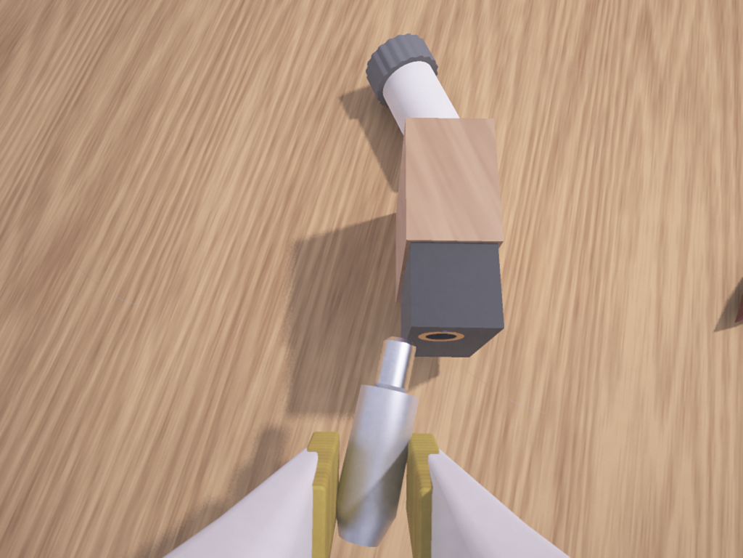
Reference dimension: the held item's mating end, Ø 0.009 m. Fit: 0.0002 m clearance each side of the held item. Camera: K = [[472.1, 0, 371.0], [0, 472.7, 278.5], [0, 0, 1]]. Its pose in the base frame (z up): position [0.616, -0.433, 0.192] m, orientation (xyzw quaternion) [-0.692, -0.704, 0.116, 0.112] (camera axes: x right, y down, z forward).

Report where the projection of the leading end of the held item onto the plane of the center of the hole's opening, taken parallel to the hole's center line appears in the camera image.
x=400, y=325
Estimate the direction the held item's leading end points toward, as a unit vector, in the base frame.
[-0.98, 0.21, 0.03]
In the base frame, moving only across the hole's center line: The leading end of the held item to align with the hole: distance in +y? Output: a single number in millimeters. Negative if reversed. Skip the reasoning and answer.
+12.8
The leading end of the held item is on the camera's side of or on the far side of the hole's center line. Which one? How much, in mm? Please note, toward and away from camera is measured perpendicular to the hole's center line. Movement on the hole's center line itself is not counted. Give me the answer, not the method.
Camera's side, 14.6 mm
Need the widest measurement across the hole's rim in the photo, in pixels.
32 px
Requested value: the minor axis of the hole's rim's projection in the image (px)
6 px
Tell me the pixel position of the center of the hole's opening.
x=441, y=336
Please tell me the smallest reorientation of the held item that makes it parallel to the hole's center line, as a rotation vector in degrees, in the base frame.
[0, -2, 12]
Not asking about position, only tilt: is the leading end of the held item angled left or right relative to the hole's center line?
Right
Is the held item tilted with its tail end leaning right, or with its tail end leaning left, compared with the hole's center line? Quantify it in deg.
Left, 12.0°
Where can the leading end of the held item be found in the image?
x=400, y=339
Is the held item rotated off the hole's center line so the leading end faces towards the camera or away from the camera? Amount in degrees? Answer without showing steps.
Towards, 0.7°
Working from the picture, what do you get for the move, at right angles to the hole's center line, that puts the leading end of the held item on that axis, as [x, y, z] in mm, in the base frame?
[0.0, 12.8, -13.4]
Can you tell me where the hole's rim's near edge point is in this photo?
x=441, y=333
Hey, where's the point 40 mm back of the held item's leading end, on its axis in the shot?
x=367, y=497
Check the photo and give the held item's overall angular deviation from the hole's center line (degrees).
12.0°
